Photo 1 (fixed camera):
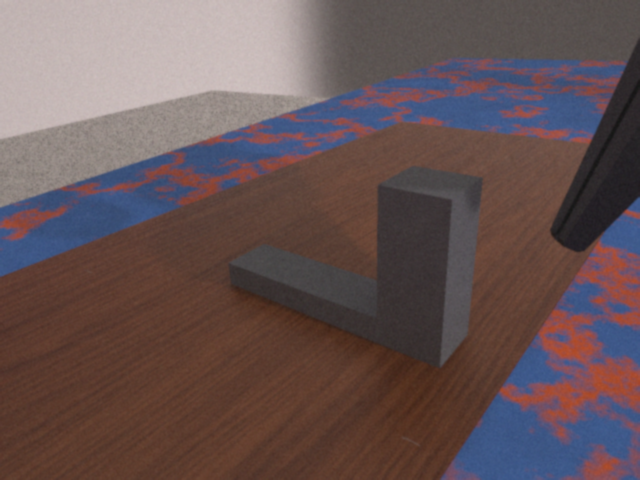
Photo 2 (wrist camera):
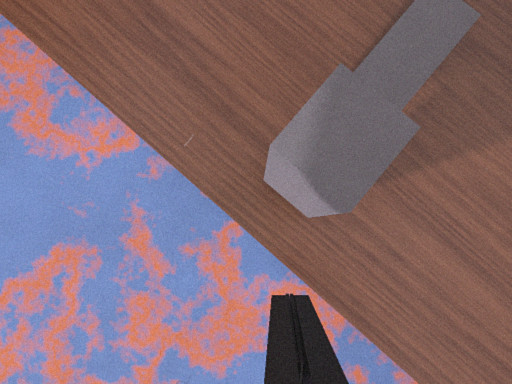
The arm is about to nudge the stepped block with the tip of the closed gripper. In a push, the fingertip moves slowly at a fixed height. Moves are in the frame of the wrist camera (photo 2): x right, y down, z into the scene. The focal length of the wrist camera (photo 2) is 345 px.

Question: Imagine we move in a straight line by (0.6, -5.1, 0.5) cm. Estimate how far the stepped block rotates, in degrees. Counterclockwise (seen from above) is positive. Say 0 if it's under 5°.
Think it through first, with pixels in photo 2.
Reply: The push goes from (288, 303) to (306, 132).
In photo 2, it goes mostly up.
The center of mass is at (348, 126). Projected to the push's height, it's at (367, 106).
The push's line passes left of the center of mass.
Pushing up, left of the center of mass, turns it clockwise.
Answer: -12
